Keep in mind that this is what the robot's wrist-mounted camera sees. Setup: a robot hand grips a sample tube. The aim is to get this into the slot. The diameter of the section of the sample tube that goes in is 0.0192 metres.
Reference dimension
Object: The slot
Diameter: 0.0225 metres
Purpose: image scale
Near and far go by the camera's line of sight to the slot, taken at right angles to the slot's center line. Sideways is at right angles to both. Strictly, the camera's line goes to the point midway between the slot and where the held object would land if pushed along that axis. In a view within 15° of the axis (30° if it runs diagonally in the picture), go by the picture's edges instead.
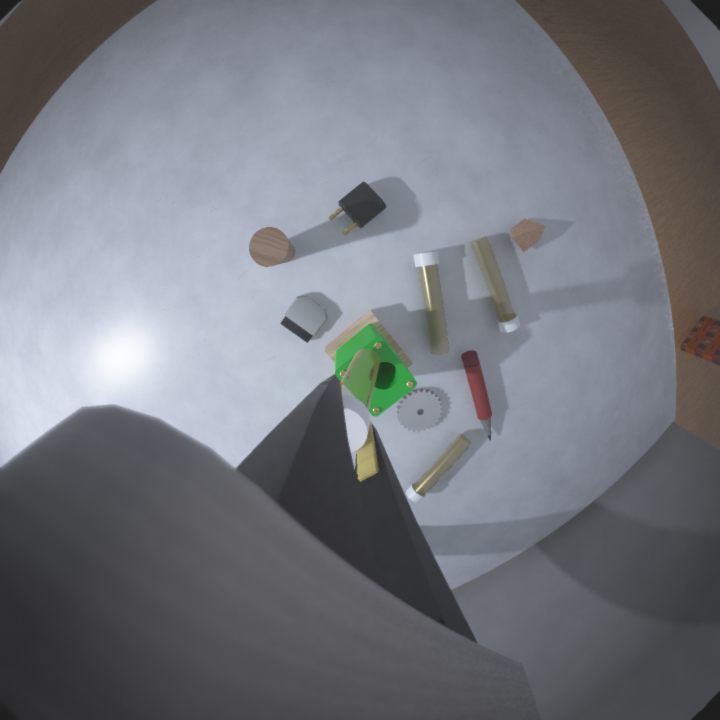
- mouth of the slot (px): (384, 375)
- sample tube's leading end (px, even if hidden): (366, 360)
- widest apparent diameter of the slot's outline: 29 px
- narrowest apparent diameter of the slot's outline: 27 px
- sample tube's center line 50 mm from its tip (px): (356, 387)
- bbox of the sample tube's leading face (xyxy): [354, 349, 378, 372]
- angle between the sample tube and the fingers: 10 degrees
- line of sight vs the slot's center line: 21 degrees
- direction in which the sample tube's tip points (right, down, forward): [0.15, -0.30, 0.94]
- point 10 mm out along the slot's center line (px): (385, 380)
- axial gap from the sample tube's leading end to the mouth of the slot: 8.0 mm
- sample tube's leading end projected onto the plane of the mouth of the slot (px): (365, 357)
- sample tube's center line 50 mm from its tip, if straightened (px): (374, 386)

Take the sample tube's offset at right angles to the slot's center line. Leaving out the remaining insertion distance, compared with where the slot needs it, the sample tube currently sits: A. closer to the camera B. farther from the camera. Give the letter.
A

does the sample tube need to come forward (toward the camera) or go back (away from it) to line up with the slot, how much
back, 18.5 mm

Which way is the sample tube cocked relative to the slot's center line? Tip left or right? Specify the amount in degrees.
right, 11 degrees

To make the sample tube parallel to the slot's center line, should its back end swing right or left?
right
